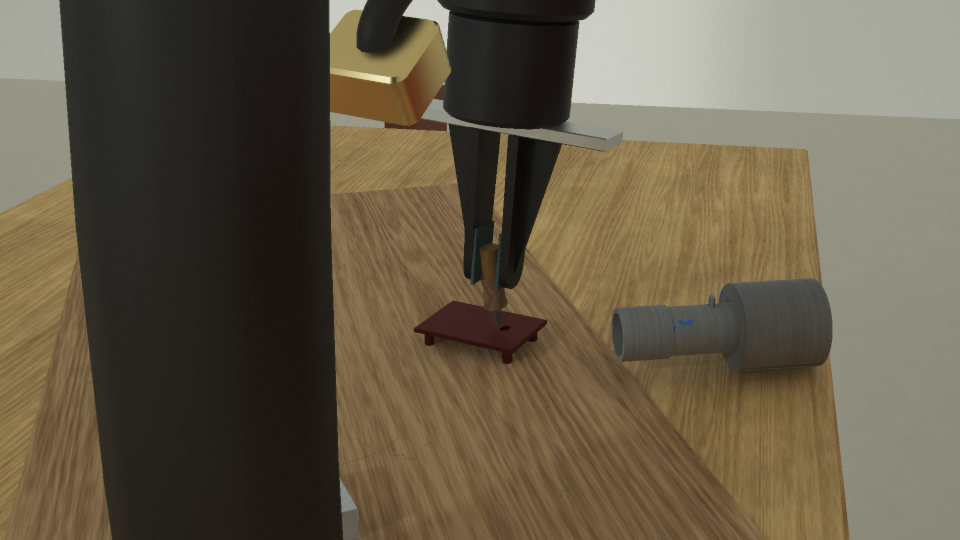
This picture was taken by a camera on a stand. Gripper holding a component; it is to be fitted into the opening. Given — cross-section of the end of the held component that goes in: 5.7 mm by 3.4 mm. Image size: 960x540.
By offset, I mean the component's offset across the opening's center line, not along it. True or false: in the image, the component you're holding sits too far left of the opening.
True
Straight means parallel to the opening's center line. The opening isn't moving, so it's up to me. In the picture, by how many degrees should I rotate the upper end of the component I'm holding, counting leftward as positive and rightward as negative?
-5°
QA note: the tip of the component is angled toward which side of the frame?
Right
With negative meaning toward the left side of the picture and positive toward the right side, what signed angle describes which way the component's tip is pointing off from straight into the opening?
+5°
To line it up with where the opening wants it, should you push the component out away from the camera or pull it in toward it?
Push out
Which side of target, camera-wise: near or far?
Near.
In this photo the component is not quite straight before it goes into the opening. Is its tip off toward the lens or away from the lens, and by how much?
Away from the lens, 3°
